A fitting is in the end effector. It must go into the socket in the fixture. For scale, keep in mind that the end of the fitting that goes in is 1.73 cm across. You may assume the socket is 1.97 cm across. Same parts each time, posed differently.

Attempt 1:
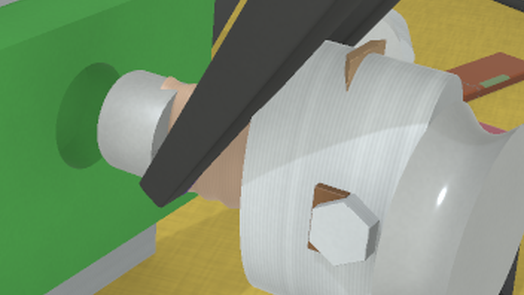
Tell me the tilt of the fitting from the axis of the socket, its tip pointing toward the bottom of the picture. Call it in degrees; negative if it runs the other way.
0
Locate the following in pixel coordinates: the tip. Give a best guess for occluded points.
(126, 118)
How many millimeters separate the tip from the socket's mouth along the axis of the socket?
10.3 mm

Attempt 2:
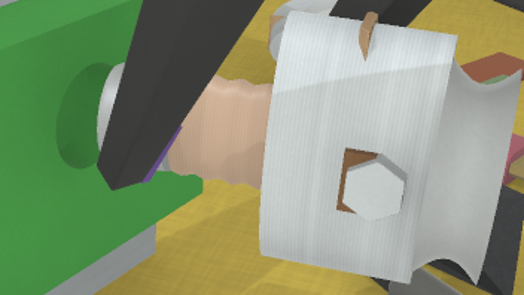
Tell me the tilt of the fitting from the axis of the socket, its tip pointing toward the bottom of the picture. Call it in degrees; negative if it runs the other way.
+8
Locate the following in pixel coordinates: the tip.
(113, 111)
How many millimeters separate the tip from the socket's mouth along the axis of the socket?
6.0 mm

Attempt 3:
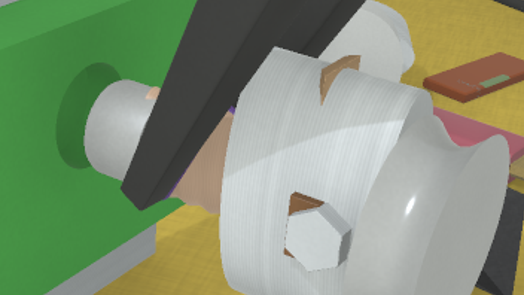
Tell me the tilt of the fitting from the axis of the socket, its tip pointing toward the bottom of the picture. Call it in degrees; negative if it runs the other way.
0
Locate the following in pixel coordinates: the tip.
(113, 125)
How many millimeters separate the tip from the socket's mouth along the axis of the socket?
5.0 mm

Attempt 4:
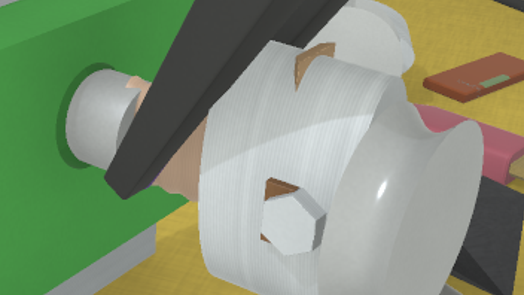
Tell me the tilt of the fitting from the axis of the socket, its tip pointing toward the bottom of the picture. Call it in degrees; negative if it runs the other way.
0
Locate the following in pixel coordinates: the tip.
(94, 115)
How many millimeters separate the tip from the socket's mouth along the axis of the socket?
0.2 mm

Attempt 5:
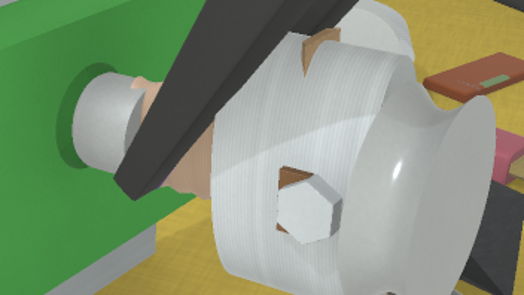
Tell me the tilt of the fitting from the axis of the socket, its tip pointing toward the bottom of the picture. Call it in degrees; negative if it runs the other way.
+4
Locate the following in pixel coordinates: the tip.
(100, 119)
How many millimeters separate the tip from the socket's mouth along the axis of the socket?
2.1 mm

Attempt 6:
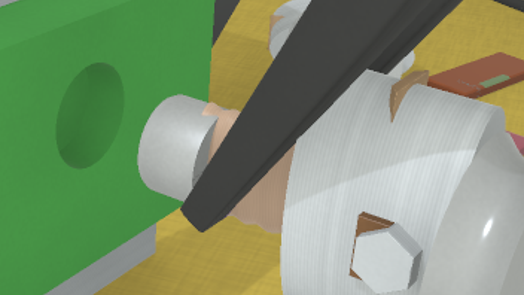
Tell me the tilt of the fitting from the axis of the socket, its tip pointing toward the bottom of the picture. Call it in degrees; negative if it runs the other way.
0
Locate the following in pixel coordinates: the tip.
(165, 142)
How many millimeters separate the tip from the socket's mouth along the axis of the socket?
16.5 mm

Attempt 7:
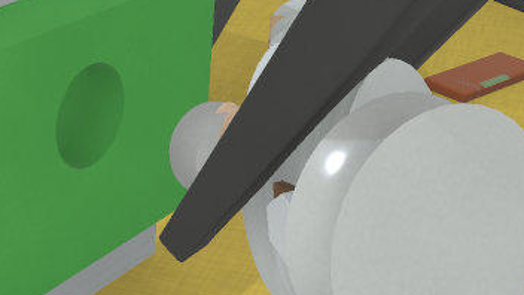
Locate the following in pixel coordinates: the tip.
(210, 148)
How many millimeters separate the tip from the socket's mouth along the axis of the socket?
19.3 mm

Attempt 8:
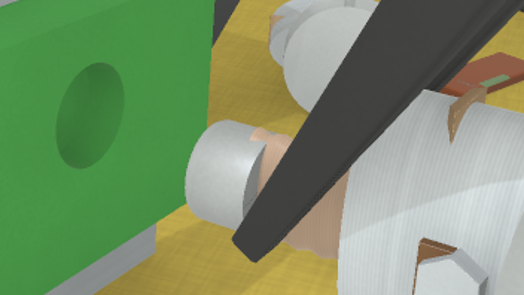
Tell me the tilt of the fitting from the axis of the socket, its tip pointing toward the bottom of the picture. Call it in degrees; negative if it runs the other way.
+2
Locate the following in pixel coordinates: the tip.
(212, 168)
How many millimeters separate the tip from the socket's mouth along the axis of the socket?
27.5 mm
